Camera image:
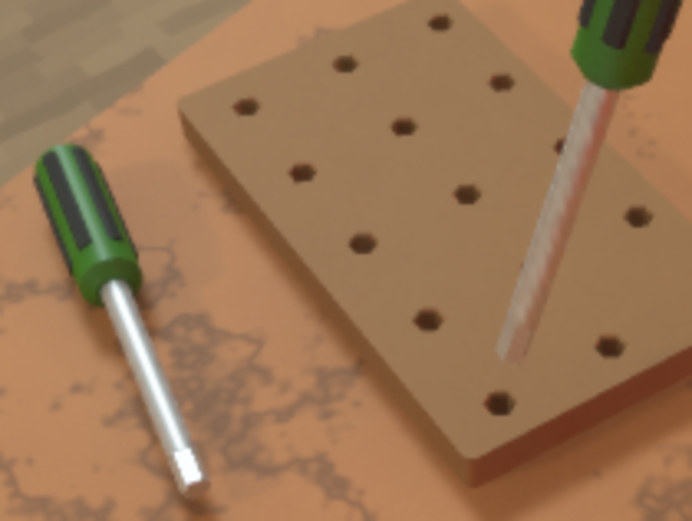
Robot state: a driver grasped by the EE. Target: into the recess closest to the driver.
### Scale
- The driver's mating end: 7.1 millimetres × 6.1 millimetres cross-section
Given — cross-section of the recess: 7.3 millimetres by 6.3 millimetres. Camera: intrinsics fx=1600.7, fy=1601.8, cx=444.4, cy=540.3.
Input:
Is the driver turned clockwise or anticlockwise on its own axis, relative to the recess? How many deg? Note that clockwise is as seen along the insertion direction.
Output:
Can't tell exactly from this view: somewhere between 26° clockwise and 7° anticlockwise. A closer look or another angle would help.

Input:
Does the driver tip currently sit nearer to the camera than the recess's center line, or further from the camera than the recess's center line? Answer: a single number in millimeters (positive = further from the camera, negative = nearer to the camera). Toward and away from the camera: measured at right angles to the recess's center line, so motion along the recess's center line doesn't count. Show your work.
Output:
Bottom at [510, 355], recess at [500, 403]
Gap along the axis ≈ 20.8 mm
Pushed straight in, it lands at [511, 416]
Its miss has a component of 13.3 px nearer to the camera
Scale that way ≈ 3.35 px/mm
Offset = 13.3 / 3.35 = 4.0 mm
So: -4.0

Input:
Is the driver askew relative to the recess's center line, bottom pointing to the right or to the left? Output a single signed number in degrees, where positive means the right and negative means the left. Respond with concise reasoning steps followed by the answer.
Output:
Bottom at [510, 355]
50 mm back along its center line: [578, 160]
If it were straight, that would be at [505, 181]
The difference has a component of 74.0 px to the right
At about 5.14 px/mm, that's 74.0 / 5.14 = 14.4 mm
Its upper end leans asin(14.4 / 50) = 17° that way, so its bottom points to the left
So: -17

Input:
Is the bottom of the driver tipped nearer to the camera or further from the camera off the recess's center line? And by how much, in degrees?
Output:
10° nearer

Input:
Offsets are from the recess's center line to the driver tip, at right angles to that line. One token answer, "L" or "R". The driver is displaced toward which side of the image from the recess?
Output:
R

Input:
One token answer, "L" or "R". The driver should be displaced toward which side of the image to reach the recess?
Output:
L
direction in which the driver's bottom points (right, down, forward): [-0.24, 0.69, 0.68]
